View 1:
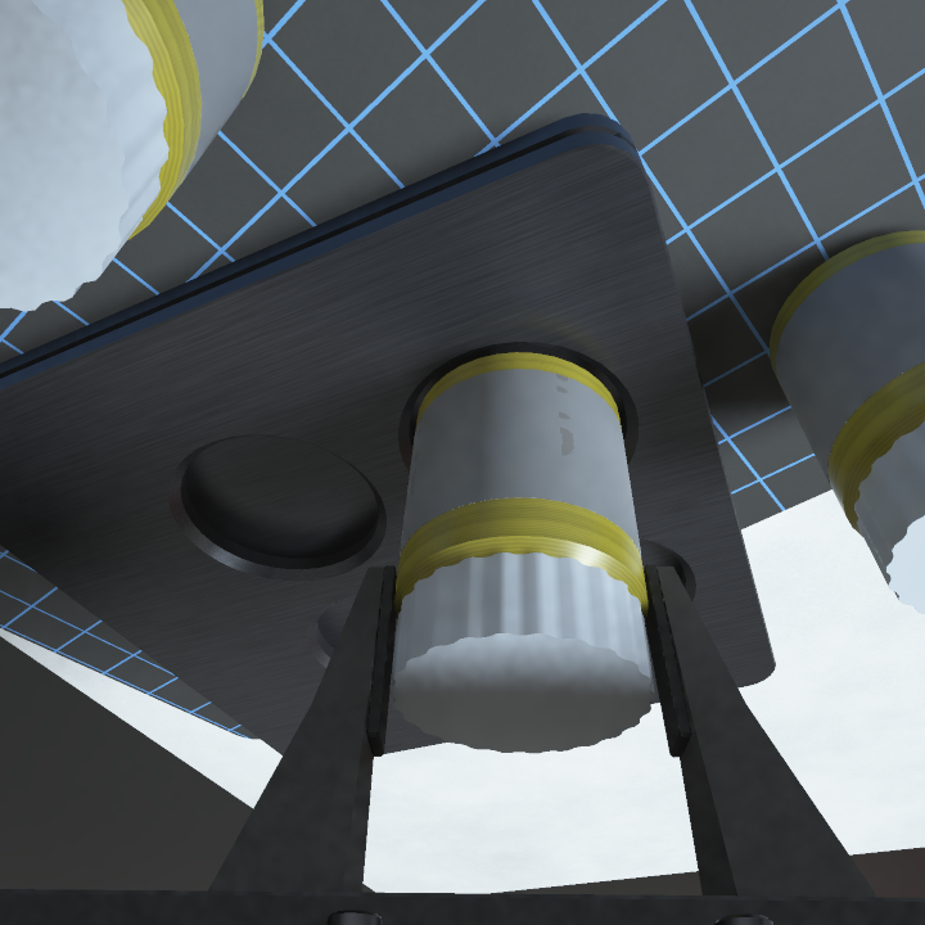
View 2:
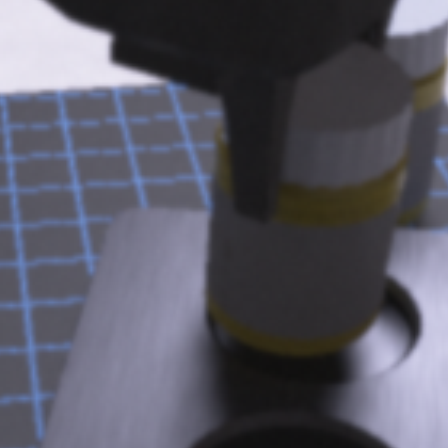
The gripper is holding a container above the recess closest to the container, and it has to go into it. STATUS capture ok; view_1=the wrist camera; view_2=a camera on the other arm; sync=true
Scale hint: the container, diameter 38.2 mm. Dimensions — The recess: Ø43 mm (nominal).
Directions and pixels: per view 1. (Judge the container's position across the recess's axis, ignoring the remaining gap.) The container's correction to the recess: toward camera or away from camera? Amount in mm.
Away from camera, 5.2 mm.

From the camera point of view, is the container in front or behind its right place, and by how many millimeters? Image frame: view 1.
In front, 5.2 mm

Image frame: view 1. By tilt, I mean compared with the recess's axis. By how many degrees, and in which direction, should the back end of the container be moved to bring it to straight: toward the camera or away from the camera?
3°, toward the camera

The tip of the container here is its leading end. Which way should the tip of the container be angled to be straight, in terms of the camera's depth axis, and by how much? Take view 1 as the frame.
Away from the camera, 3°

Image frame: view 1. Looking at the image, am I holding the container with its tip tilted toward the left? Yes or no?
No
